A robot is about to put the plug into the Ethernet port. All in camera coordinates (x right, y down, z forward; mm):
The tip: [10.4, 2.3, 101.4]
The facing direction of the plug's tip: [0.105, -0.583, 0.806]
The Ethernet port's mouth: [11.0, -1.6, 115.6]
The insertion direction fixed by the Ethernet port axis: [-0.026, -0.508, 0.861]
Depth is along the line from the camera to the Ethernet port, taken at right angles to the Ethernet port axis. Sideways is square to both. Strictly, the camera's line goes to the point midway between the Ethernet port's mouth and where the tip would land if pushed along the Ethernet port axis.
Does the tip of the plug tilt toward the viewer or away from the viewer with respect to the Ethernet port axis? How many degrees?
3 degrees toward

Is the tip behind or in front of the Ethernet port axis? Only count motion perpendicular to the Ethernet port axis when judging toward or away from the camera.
In front

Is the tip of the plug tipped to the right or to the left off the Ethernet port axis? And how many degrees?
9 degrees right
